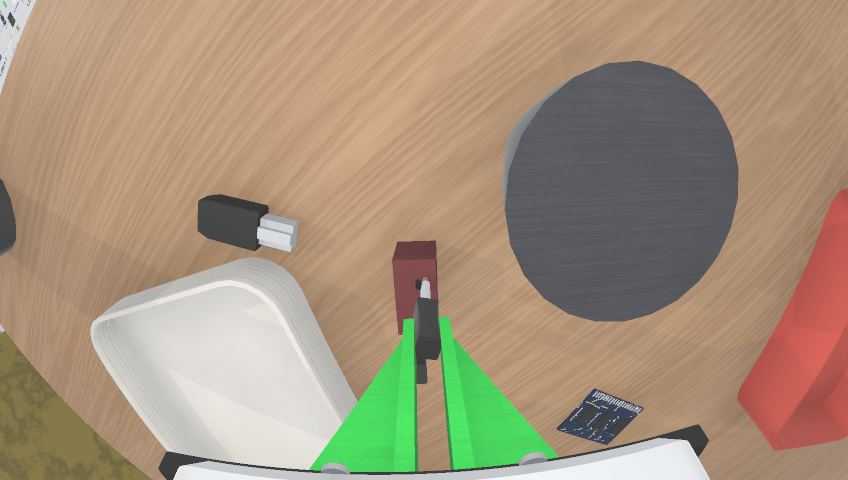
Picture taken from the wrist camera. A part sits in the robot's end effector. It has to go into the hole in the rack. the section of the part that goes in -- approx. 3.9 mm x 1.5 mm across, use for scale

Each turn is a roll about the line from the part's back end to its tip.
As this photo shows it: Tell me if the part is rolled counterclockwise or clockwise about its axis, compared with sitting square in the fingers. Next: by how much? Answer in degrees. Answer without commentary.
Clockwise, 13.0°

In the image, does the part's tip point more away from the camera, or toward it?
Away
